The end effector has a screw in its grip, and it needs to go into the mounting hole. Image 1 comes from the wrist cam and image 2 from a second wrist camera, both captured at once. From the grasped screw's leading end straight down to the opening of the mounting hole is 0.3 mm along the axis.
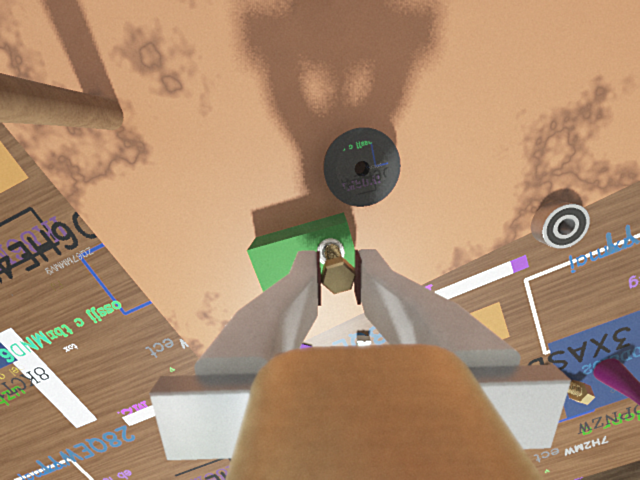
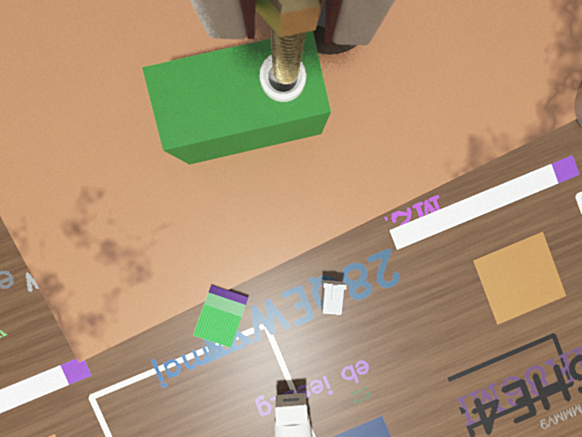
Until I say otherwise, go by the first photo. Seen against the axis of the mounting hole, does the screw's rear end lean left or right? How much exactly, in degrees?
right, 2 degrees

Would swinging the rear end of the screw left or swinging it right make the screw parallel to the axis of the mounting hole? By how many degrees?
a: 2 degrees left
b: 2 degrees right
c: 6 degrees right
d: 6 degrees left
a
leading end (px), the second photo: [285, 70]
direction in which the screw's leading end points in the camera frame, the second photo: [-0.07, -0.03, 1.00]
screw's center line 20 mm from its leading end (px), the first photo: [335, 263]
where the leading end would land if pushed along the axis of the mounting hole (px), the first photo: [332, 251]
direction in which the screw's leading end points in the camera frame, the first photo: [-0.05, -0.32, 0.95]
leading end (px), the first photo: [332, 251]
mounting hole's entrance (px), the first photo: [330, 253]
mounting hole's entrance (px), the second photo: [282, 74]
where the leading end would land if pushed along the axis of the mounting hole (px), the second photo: [285, 71]
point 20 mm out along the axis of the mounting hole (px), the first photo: [332, 265]
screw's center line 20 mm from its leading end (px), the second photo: [288, 34]
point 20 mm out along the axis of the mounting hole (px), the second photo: [282, 38]

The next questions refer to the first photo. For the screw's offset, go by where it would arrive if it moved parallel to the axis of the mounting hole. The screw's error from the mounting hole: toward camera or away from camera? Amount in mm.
Toward camera, 1.1 mm.

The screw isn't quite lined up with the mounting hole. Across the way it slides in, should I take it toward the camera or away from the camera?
away
